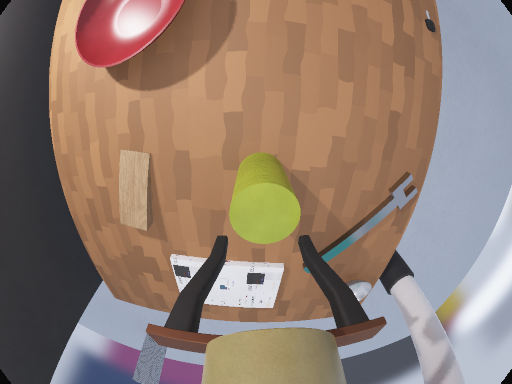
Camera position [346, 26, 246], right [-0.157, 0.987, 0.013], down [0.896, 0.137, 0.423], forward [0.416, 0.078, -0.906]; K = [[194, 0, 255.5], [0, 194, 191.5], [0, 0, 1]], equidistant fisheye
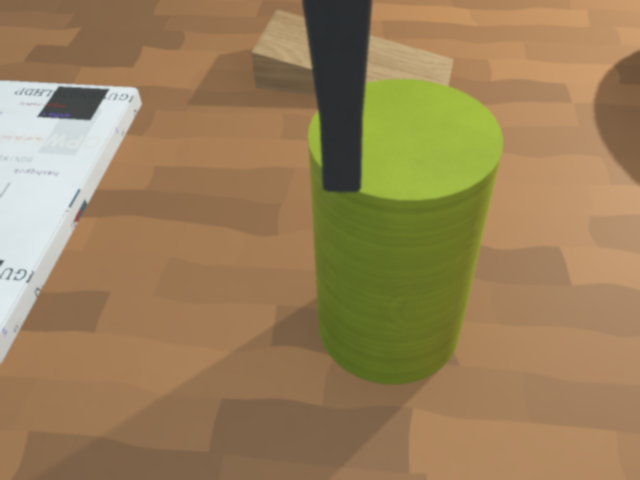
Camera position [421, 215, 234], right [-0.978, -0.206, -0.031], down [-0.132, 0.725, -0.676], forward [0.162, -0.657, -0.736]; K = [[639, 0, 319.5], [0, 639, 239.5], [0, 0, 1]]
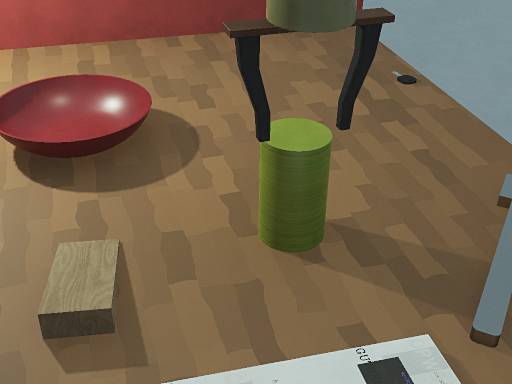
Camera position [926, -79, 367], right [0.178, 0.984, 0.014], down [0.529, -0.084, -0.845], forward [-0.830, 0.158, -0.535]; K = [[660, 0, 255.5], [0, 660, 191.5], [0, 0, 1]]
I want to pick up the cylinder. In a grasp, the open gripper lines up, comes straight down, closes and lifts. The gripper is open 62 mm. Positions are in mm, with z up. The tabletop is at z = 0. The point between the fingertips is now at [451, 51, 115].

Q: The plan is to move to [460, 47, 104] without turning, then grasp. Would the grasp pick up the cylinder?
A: No

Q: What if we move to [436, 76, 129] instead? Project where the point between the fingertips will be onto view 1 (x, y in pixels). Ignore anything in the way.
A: [299, 239]

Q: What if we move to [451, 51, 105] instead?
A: [263, 233]

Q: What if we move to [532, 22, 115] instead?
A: [224, 290]

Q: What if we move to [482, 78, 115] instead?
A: [284, 267]
